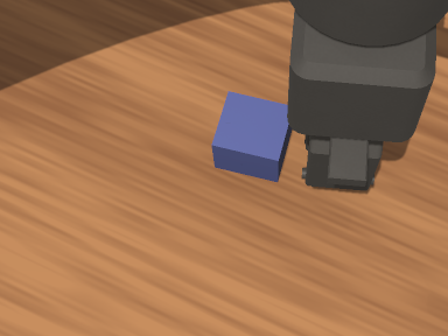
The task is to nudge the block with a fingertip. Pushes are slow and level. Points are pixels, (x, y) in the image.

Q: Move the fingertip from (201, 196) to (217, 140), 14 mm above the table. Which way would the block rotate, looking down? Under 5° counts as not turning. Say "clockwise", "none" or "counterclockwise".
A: clockwise
